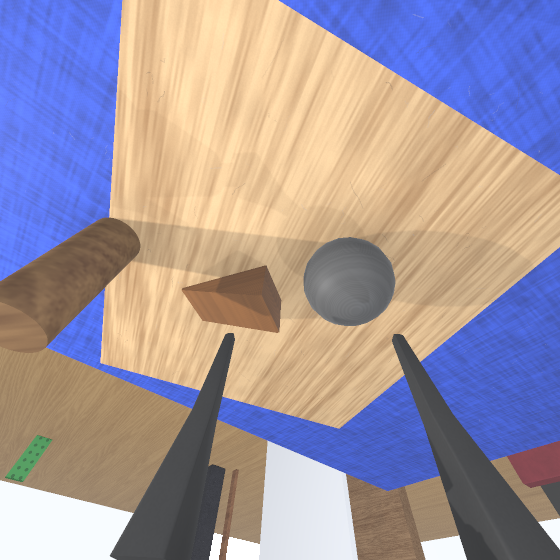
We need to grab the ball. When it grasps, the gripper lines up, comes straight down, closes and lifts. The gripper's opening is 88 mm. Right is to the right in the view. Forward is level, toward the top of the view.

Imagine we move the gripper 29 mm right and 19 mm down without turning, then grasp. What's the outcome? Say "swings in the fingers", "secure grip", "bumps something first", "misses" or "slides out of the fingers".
misses

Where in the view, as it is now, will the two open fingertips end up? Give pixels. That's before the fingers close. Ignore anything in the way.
(286, 315) and (432, 315)

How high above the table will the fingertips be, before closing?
66 mm
